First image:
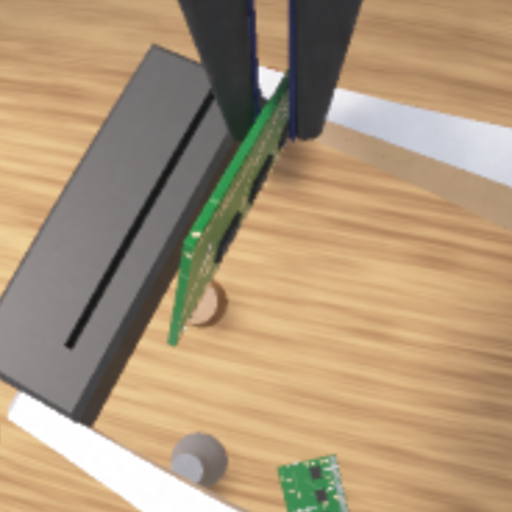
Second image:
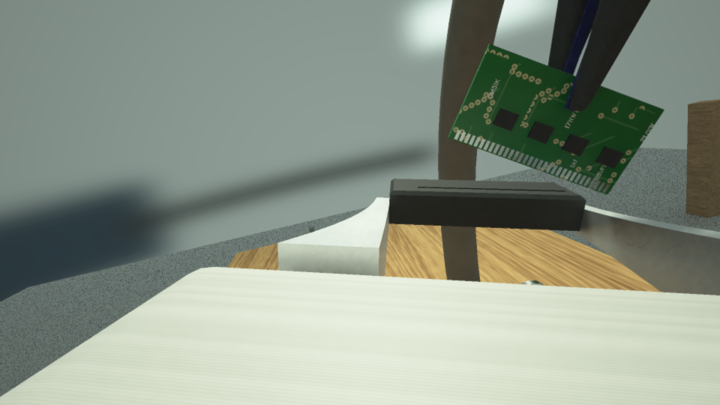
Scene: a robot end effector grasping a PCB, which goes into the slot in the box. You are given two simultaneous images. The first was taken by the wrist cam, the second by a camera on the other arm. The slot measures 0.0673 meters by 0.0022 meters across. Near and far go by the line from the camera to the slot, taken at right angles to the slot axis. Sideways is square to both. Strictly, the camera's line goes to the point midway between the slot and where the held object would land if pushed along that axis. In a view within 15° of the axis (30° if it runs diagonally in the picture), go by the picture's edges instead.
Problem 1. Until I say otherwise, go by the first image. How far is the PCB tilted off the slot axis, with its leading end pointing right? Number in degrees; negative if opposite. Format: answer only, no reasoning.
-16.1
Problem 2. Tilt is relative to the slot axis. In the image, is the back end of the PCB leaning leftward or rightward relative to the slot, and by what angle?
Rightward, 16.1°
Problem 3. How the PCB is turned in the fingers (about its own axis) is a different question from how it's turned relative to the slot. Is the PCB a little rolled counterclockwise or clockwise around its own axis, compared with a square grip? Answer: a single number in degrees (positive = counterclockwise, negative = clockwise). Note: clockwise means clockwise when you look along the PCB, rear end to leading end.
-23.7
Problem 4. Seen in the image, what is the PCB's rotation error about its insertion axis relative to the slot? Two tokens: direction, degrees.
anticlockwise 2.5
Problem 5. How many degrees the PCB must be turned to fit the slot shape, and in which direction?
2.5° clockwise
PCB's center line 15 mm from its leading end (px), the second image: (548, 129)
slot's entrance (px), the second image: (490, 189)
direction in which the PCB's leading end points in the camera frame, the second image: [-0.32, 0.88, 0.36]
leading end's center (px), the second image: (528, 166)
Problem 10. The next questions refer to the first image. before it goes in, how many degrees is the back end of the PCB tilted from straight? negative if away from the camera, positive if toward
-11.2°
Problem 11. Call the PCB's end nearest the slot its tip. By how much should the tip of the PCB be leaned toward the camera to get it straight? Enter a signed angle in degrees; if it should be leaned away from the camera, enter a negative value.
-11.2°
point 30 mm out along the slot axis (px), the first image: (116, 160)
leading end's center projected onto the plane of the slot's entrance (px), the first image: (251, 228)
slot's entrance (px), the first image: (144, 211)
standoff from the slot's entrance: 14.9 mm
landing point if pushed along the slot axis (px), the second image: (522, 203)
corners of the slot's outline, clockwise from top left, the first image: (211, 86), (220, 89), (73, 347), (65, 343)
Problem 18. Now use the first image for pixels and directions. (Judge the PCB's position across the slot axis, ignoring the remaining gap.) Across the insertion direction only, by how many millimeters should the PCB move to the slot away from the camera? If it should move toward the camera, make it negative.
+11.6 mm
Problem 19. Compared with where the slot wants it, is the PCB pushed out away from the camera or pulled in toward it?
Pulled in
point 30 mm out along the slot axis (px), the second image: (497, 123)
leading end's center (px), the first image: (248, 206)
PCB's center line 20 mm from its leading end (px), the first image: (266, 142)
